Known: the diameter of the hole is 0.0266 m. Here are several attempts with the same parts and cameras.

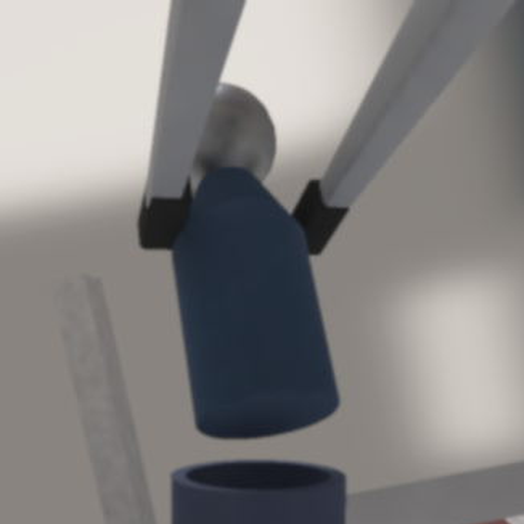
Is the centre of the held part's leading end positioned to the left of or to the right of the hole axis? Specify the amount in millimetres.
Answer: right, 1.8 mm
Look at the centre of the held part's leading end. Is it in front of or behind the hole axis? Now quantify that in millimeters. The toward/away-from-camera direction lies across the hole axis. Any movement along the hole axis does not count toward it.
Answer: in front, 0.7 mm
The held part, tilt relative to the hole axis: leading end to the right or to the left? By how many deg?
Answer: right, 10 degrees
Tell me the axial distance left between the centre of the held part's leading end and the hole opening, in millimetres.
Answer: 10.3 mm

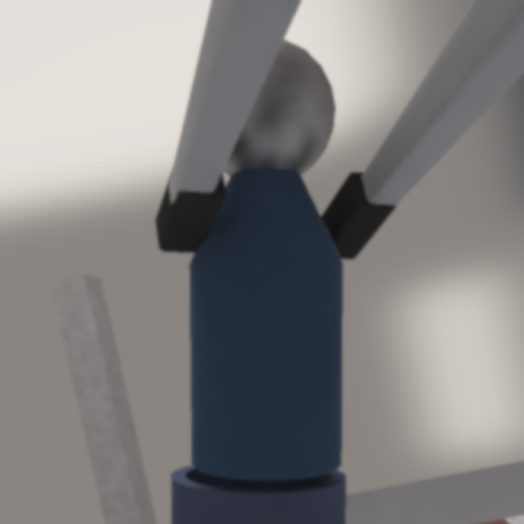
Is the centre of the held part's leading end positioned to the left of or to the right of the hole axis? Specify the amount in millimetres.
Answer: right, 1.5 mm
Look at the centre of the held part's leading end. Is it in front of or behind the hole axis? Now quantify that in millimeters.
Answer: in front, 3.7 mm
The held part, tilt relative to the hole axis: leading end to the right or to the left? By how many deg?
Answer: 0 degrees
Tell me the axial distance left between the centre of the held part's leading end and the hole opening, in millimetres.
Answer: 2.4 mm

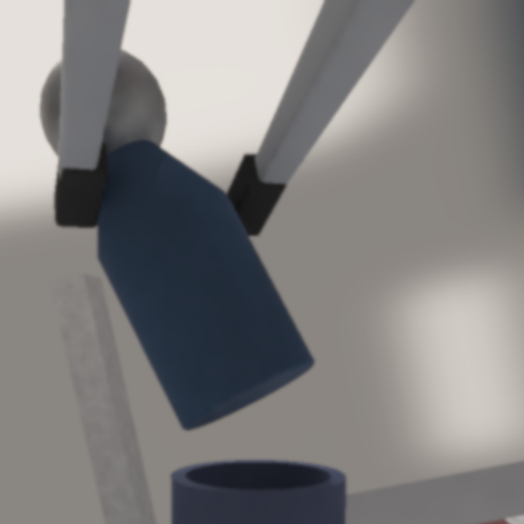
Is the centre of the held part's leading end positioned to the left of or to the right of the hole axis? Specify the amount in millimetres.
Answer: left, 1.5 mm
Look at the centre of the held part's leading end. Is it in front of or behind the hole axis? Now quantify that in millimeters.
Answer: in front, 2.2 mm
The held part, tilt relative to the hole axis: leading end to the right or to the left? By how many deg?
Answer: right, 27 degrees
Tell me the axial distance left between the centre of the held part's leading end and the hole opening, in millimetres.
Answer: 14.1 mm

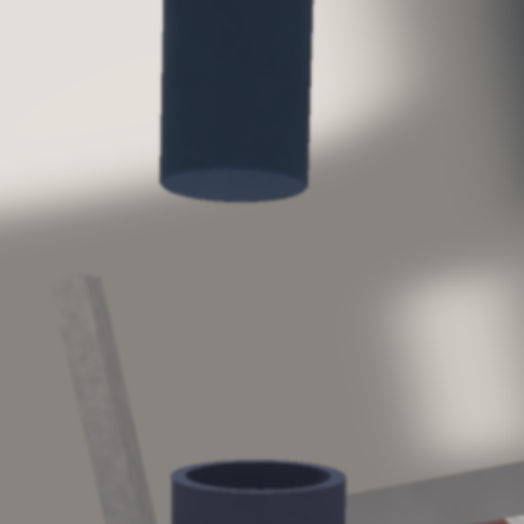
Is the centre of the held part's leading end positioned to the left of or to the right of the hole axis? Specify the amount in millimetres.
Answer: left, 4.4 mm
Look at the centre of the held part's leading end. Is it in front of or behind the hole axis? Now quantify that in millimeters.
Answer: in front, 0.2 mm
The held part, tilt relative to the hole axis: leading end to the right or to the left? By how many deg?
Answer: left, 1 degree
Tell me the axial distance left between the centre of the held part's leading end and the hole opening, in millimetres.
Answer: 51.2 mm

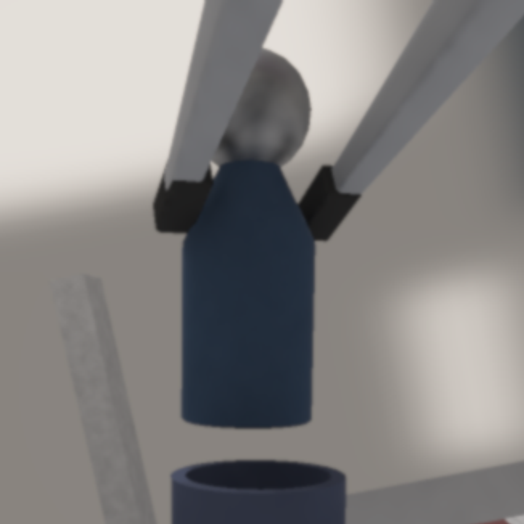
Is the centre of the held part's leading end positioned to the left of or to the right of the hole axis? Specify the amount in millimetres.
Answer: left, 2.2 mm
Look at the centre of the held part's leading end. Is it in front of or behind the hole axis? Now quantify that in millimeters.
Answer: behind, 15.1 mm
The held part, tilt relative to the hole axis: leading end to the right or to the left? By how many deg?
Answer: left, 1 degree
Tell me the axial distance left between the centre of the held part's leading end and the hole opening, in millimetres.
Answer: 8.2 mm

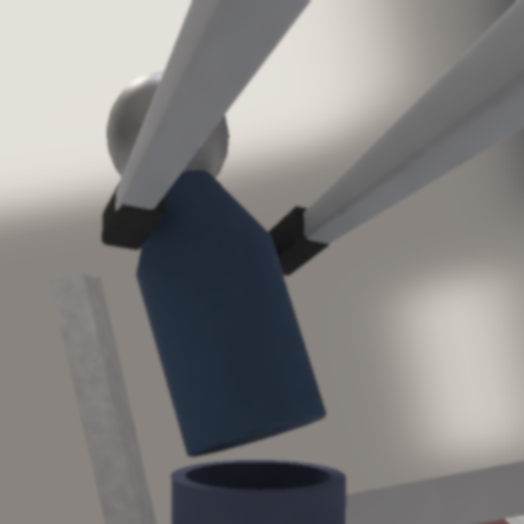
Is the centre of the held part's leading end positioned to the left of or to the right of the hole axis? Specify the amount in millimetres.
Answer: left, 0.1 mm
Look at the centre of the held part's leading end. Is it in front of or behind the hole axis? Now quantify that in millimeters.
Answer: 0.0 mm
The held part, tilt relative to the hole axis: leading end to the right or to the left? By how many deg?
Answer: right, 17 degrees
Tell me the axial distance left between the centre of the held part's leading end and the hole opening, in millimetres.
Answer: 6.8 mm
